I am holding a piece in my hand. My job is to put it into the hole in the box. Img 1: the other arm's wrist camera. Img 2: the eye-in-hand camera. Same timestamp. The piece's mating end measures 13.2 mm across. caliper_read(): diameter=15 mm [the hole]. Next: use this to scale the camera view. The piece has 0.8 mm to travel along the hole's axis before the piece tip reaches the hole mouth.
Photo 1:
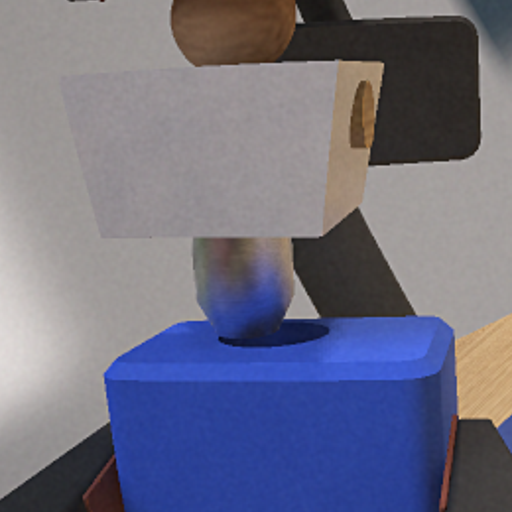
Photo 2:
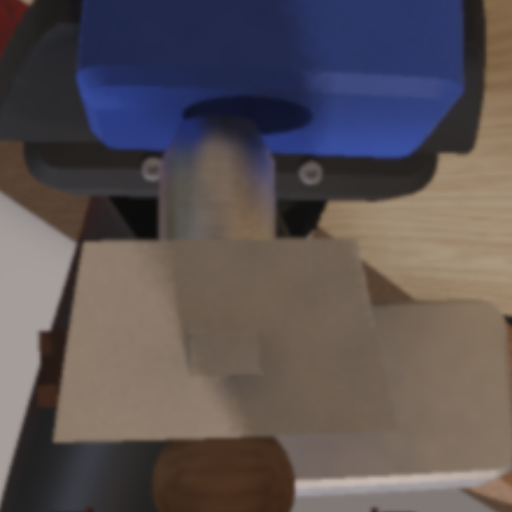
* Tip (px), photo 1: [248, 329]
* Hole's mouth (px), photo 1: [274, 334]
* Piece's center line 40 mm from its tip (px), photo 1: [233, 21]
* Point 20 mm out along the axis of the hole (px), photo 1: [263, 182]
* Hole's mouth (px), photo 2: [247, 116]
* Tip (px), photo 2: [217, 124]
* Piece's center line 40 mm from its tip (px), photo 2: [223, 479]
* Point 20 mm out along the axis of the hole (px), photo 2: [243, 291]
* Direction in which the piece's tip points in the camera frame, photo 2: [-0.03, -1.00, 0.03]
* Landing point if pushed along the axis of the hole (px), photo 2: [217, 117]
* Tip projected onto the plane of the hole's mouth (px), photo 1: [248, 335]
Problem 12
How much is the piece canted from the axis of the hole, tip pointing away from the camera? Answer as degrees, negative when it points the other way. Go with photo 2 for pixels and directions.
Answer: -4
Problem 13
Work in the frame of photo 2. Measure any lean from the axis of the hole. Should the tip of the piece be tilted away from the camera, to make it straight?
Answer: Yes
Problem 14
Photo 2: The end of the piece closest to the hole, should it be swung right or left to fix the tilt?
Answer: It should be swung right.
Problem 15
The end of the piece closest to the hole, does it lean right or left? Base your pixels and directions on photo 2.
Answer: It leans left.
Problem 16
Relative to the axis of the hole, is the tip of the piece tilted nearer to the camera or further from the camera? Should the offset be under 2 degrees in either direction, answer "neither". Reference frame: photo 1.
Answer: Further
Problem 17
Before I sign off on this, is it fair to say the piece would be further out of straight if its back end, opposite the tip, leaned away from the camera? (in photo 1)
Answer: No
